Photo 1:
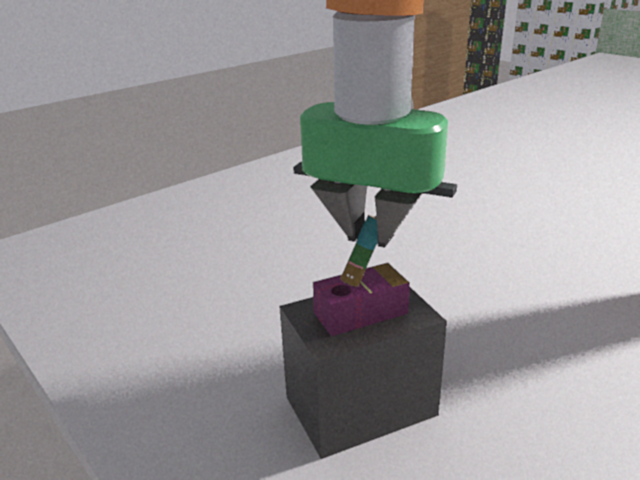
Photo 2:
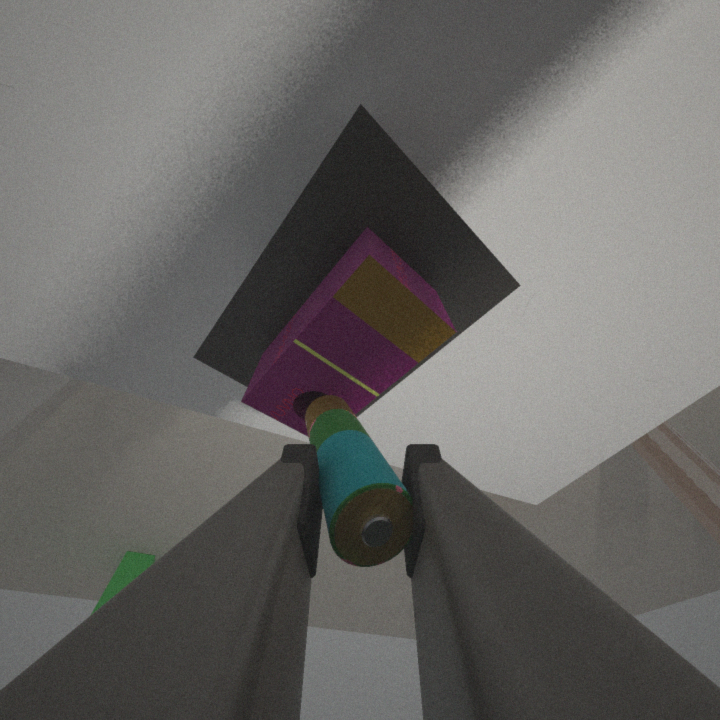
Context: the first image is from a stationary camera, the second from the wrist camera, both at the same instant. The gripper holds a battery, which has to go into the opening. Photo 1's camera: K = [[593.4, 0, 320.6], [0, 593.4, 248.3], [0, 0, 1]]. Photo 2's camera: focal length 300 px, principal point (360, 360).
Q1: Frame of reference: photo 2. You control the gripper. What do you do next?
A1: Tilt the battery's rear end 10° to the left and 29° away from the viewer, pivoting on its tip. Shift the battery 5 mm to the left and 3 mm away from the viewer. Then guide it straight in.
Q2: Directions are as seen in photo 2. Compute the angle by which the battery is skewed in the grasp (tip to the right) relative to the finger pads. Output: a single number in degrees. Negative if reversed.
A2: -15
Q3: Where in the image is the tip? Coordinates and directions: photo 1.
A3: (349, 282)
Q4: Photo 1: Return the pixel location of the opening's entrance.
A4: (341, 290)
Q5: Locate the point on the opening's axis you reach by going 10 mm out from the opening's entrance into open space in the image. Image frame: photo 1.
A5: (340, 278)
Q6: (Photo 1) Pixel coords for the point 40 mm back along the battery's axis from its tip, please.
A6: (371, 231)
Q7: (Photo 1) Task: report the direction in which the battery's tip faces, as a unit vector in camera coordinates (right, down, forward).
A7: [-0.39, 0.91, 0.18]
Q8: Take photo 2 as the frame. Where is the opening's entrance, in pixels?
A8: (314, 407)
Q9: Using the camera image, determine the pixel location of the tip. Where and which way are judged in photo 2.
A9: (328, 416)
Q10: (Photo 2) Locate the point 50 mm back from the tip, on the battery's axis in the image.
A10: (375, 527)
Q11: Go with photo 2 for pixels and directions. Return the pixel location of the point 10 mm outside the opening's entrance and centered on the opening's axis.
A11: (310, 430)
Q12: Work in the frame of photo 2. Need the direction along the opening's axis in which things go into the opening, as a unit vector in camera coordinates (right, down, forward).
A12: [0.00, -0.59, 0.81]
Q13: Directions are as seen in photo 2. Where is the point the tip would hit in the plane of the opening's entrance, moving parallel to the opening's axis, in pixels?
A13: (329, 401)
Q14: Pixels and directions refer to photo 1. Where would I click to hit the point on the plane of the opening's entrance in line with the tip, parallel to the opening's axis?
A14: (349, 290)
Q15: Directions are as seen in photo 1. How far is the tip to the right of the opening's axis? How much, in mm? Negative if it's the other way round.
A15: 6
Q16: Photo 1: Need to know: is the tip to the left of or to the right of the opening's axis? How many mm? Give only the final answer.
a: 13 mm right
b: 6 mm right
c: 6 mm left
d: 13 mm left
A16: b
